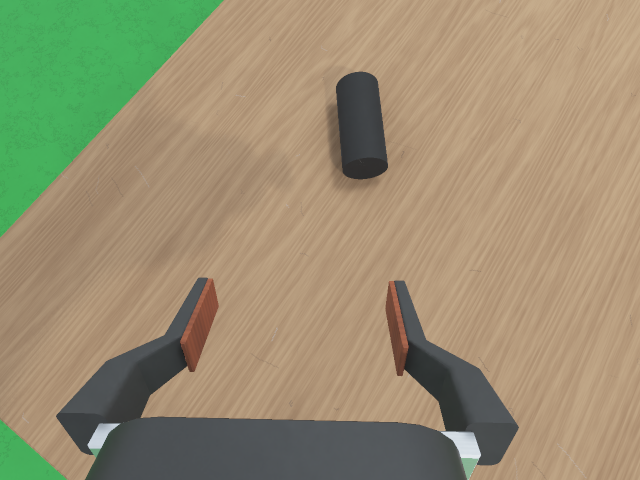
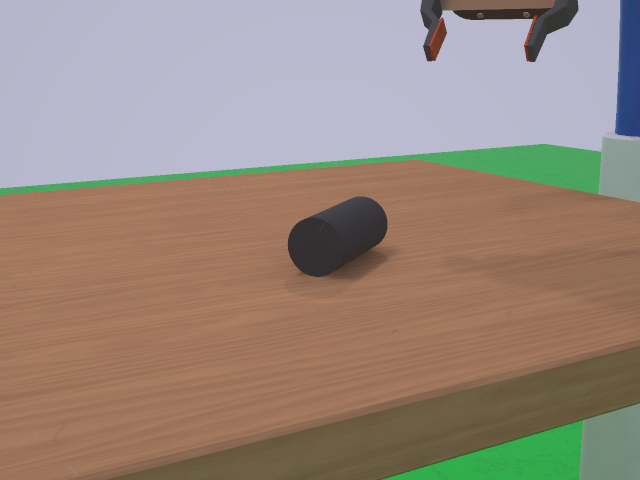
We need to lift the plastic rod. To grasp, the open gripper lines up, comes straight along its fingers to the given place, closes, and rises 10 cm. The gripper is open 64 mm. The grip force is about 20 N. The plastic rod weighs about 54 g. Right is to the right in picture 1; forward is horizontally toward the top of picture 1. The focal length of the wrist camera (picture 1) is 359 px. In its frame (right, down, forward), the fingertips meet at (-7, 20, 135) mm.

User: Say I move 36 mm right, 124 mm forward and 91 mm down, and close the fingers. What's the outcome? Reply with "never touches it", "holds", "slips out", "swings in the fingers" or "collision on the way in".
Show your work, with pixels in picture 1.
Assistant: Open fingertips: (317, 136) and (407, 137)
Their height above the table: 26 mm
Way in: clear.
The fingers overlap it by 20 mm from their tips.
Width at the pads: 30 mm
Once gripped, the pads press on it about 15° from head-on.
Weight: about 54 g
Center of mass: (360, 126)
The pads can hold that.
Answer: holds

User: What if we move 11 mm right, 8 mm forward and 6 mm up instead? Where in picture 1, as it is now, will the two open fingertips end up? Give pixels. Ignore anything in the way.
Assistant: (242, 269) and (417, 271)

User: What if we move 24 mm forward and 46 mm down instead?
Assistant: (246, 258) and (370, 259)

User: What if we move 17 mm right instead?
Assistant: (260, 291) and (432, 294)

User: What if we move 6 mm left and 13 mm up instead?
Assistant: (186, 286) and (373, 289)
